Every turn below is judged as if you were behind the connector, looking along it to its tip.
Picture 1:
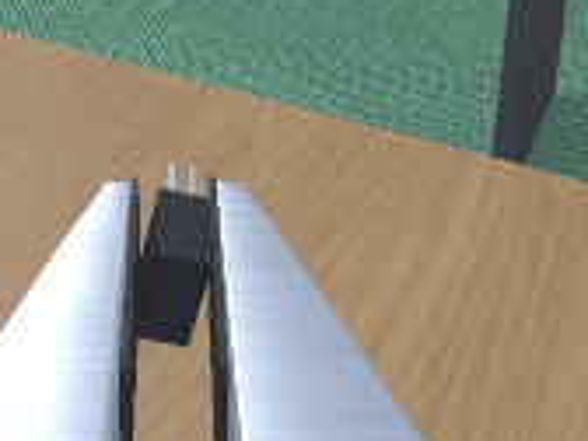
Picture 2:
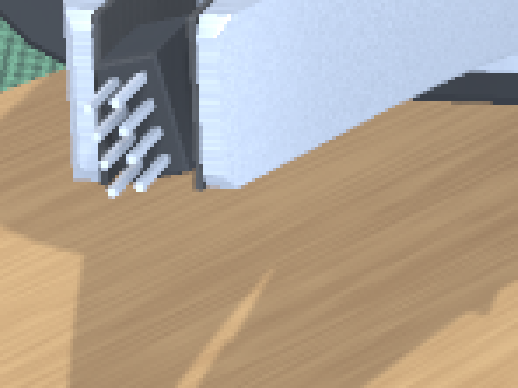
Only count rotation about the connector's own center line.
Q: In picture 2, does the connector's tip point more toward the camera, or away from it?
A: toward

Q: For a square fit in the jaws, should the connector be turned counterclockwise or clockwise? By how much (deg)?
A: counterclockwise, 14°

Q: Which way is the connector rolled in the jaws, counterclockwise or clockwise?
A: clockwise
